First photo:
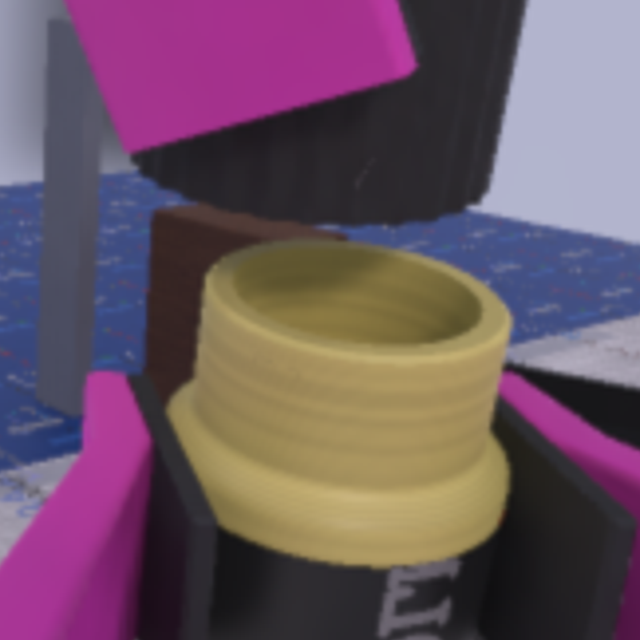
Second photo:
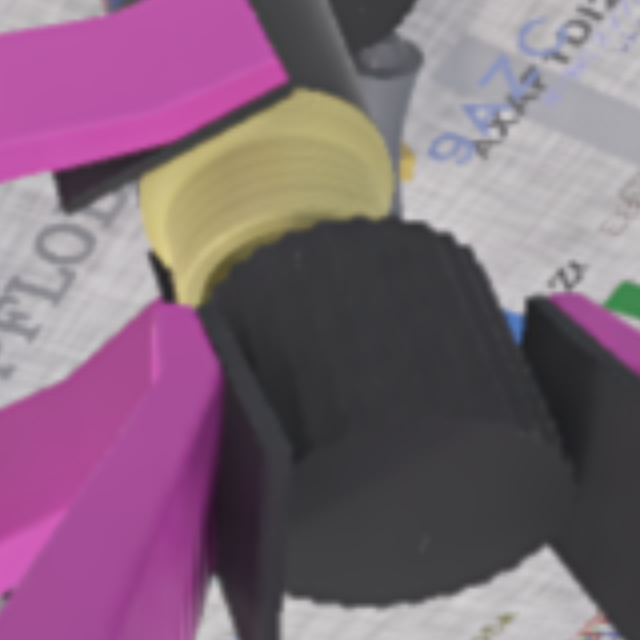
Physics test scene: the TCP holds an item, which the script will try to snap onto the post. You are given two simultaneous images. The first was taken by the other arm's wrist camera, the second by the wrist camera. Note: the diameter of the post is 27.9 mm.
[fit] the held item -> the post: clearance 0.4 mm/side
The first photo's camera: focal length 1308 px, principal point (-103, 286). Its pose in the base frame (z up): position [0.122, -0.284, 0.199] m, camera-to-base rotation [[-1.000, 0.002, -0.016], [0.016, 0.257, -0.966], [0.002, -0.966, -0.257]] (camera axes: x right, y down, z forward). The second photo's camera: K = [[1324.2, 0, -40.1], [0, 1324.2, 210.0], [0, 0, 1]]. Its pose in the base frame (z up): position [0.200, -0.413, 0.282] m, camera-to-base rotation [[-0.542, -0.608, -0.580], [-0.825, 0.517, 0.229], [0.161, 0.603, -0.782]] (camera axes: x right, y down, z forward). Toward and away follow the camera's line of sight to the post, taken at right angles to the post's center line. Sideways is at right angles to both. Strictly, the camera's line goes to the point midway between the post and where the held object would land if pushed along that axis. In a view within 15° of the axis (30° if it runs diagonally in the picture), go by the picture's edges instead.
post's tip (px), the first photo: (354, 291)
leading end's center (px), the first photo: (303, 164)
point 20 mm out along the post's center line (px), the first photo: (387, 88)
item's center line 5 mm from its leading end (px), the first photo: (310, 114)
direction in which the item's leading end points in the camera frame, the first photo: [0.00, 0.91, 0.41]
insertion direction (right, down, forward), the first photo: [0.00, 0.91, 0.41]
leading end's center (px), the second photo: (340, 319)
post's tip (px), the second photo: (292, 292)
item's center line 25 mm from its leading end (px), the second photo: (399, 503)
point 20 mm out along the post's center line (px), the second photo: (330, 420)
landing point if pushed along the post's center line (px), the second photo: (319, 252)
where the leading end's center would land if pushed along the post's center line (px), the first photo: (288, 269)
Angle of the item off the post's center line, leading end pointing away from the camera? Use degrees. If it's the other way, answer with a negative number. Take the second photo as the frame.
0.0
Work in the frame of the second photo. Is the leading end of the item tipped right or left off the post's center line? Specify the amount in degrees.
0.0°
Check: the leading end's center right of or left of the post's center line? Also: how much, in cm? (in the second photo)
right, 0.4 cm
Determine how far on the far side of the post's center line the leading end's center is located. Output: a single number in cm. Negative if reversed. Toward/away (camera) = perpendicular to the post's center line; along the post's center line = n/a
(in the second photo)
-0.6
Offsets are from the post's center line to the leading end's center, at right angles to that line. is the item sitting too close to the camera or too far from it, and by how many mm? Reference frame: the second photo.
too close to the camera, 6 mm
